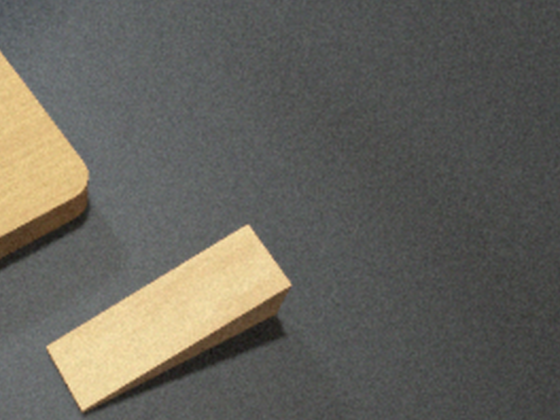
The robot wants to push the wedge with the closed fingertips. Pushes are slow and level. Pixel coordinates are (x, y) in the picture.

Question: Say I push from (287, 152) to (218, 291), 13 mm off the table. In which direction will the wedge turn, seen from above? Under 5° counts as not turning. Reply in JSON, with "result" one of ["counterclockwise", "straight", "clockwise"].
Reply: {"result": "clockwise"}
